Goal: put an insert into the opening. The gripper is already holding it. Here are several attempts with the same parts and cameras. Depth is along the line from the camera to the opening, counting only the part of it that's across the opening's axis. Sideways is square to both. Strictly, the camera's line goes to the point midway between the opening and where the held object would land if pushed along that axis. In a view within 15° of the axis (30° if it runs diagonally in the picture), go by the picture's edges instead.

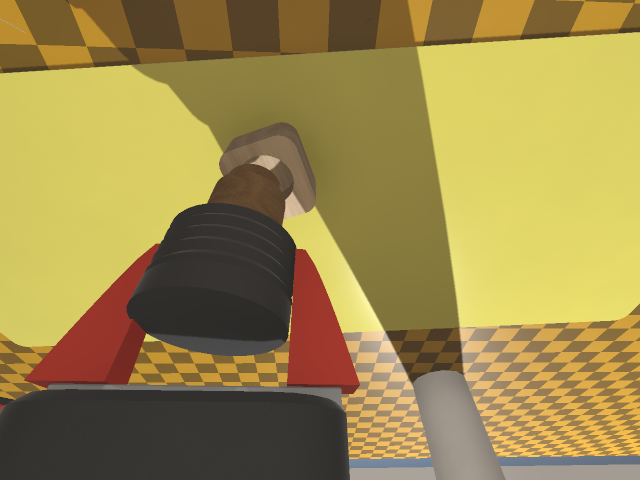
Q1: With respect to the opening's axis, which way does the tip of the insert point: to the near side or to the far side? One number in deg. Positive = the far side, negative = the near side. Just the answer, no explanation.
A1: -9.8

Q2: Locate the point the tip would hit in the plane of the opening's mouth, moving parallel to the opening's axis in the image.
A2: (256, 181)

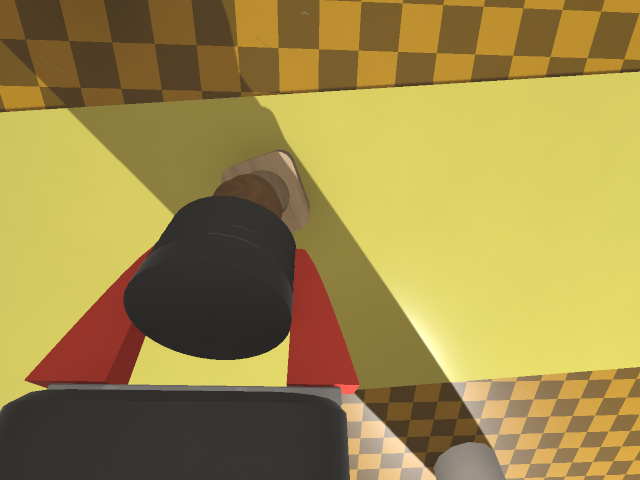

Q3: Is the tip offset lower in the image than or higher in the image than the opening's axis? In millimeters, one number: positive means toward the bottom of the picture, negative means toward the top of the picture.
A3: -2

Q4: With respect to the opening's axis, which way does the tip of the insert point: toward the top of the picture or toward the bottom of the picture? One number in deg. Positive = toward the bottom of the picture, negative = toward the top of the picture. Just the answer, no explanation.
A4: -18.8

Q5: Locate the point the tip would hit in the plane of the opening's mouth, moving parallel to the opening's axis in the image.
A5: (255, 193)

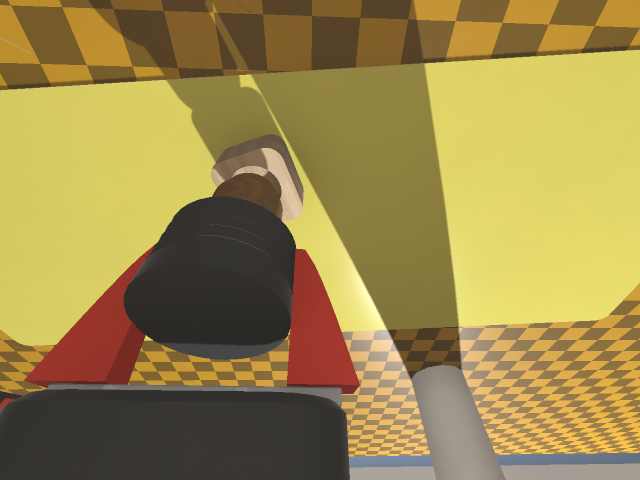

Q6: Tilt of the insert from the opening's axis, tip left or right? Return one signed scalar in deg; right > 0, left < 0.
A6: 0.0

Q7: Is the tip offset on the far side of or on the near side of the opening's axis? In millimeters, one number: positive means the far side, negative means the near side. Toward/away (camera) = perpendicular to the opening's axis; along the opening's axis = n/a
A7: -2

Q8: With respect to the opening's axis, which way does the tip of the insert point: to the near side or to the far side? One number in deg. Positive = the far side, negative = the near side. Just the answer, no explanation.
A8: -1.2

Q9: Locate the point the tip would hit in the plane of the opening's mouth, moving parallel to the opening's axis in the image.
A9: (255, 186)

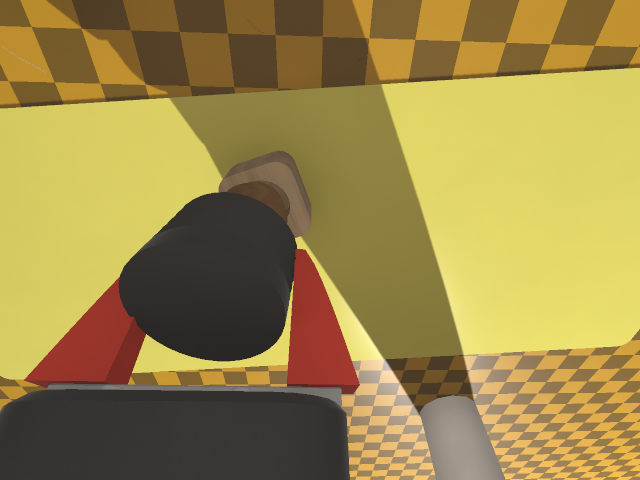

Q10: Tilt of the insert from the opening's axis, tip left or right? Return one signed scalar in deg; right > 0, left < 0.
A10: 3.8

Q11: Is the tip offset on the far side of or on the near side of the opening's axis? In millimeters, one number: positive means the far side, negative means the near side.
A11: 0

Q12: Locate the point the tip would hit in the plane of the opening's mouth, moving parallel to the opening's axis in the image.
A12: (259, 203)

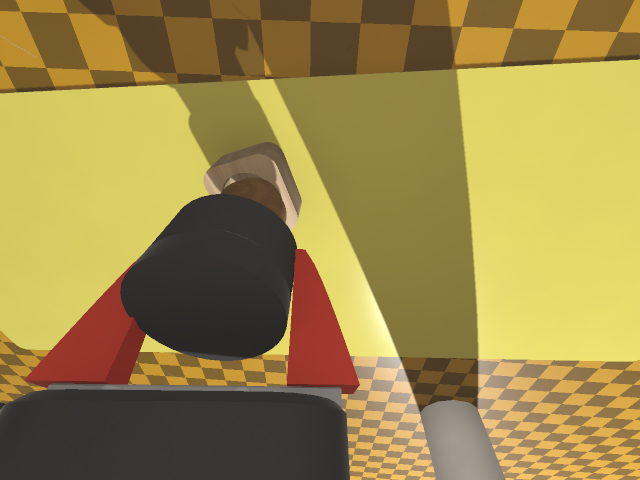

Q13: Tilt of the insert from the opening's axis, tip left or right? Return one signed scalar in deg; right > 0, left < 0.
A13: -1.6

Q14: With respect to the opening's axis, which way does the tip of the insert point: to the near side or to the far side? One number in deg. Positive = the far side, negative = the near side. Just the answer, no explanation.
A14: -0.3

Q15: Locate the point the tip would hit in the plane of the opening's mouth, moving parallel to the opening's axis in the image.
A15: (257, 199)
